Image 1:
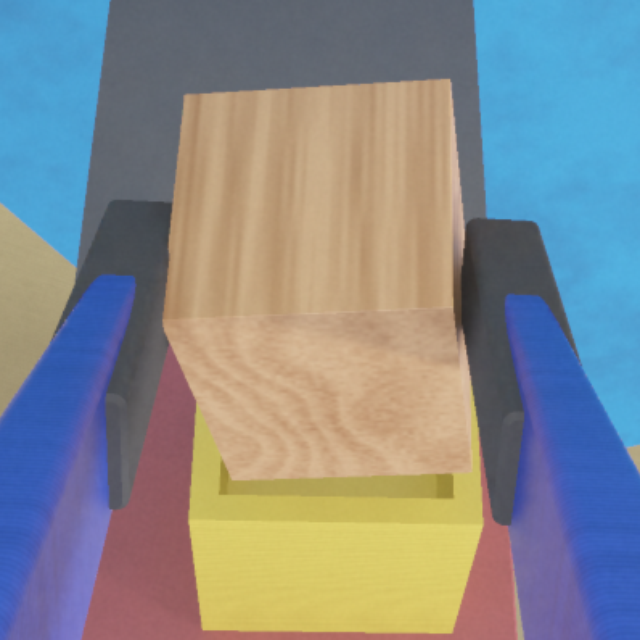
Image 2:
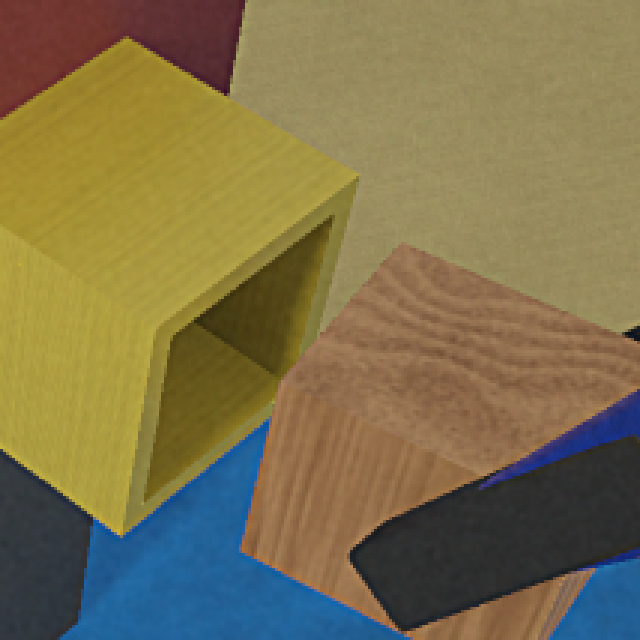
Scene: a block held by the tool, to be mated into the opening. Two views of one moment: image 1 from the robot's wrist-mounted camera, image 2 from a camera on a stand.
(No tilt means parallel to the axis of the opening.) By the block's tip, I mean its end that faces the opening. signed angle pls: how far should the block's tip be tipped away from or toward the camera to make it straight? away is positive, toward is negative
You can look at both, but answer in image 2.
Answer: +5.3°

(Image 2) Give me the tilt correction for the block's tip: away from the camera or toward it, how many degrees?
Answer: Away from the camera, 5.3°

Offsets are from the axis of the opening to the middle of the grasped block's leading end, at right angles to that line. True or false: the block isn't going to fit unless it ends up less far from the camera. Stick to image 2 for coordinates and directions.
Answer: False

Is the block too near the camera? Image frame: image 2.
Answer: Yes

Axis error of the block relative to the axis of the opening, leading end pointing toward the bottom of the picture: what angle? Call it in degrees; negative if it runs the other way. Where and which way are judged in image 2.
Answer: 8.1

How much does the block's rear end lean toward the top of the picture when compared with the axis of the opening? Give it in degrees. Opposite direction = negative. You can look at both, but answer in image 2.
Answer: 8.1

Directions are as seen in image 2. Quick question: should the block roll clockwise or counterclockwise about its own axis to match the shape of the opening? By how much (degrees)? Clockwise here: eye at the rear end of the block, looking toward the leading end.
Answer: counterclockwise, 1.5°

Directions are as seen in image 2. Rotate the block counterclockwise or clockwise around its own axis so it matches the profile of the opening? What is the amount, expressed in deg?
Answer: counterclockwise, 1.5°
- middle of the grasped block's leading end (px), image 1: (354, 372)
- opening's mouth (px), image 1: (337, 395)
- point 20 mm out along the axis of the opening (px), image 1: (343, 306)
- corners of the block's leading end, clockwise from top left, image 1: (247, 280), (468, 270), (472, 472), (232, 480)
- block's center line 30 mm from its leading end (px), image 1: (317, 221)
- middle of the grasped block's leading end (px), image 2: (318, 400)
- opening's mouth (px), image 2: (235, 363)
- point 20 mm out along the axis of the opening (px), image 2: (369, 452)
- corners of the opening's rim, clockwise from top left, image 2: (171, 336), (335, 212), (290, 386), (142, 504)
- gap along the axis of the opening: 13 mm
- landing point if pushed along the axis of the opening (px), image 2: (233, 343)
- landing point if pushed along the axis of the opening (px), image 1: (349, 424)

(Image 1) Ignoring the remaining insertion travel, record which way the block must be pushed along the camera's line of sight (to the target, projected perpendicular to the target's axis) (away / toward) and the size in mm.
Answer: Away, 4 mm

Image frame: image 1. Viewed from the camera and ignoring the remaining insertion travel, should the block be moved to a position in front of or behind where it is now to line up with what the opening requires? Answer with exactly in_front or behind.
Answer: behind
